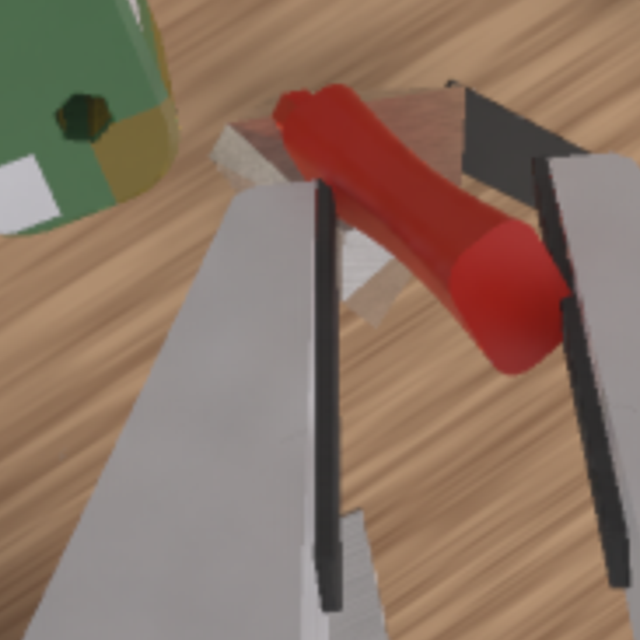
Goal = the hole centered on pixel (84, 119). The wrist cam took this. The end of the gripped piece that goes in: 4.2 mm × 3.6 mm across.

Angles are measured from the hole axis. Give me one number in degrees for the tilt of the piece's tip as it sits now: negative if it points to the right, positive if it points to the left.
+16°
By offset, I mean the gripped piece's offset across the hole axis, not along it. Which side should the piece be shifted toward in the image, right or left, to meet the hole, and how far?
Left, 16.5 mm
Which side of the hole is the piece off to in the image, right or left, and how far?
Right, 16.5 mm
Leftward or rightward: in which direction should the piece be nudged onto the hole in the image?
Leftward
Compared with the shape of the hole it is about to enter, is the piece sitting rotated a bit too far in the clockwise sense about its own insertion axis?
No
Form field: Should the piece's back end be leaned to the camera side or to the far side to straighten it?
The back end should be leaned 3° to the far side.
